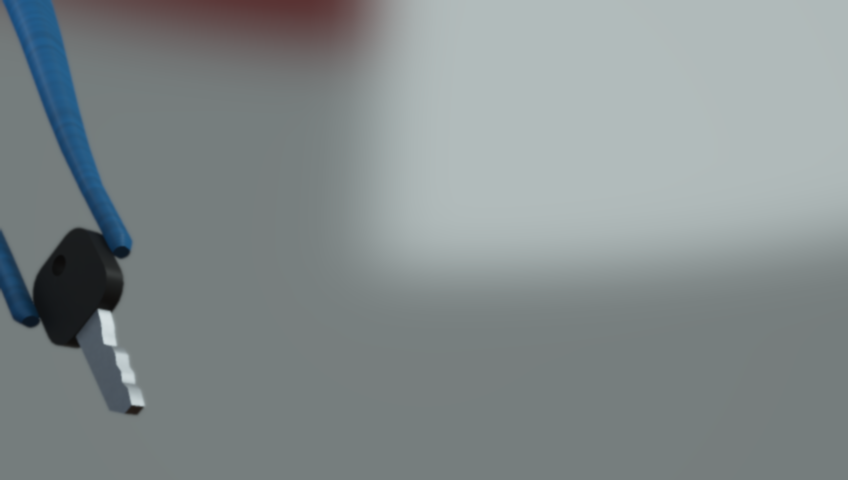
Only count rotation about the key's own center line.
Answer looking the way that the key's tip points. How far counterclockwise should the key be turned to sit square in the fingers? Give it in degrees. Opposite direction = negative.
19.4
